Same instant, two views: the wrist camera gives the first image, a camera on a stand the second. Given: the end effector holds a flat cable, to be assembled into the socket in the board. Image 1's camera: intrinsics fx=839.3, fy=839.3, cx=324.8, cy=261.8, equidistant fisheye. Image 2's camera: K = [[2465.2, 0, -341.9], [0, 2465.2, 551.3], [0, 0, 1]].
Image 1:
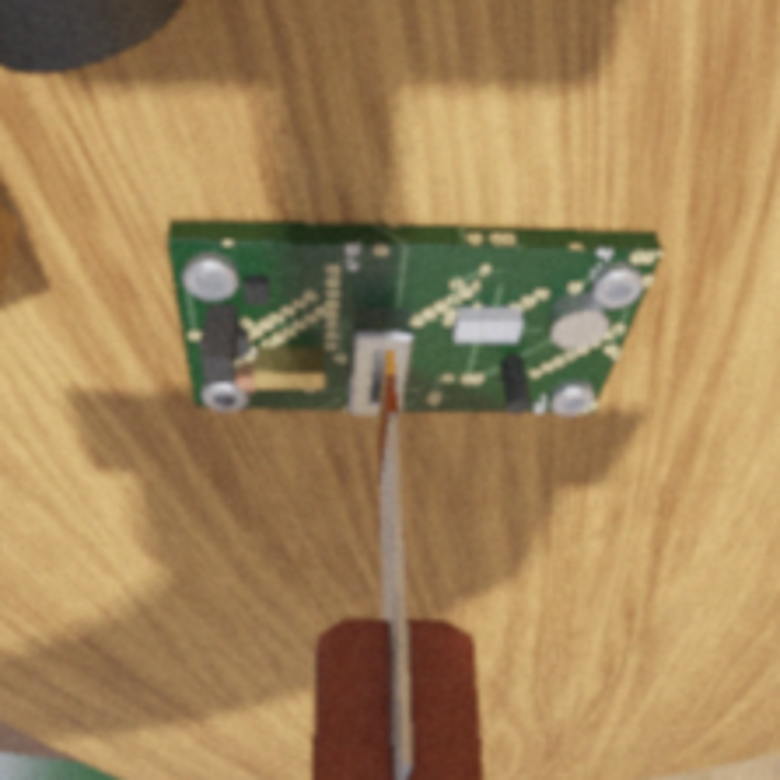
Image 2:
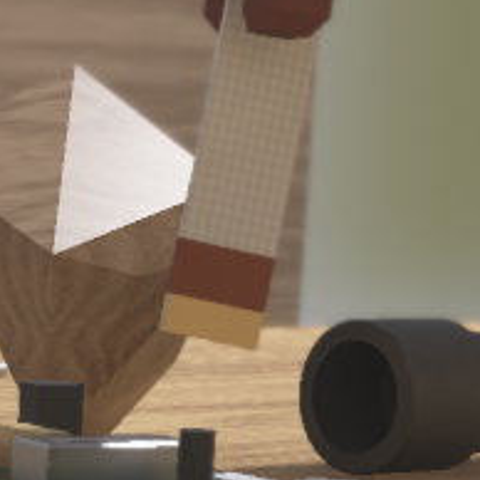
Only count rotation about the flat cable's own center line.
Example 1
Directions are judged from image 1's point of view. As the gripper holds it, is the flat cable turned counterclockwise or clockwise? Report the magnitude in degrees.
0°
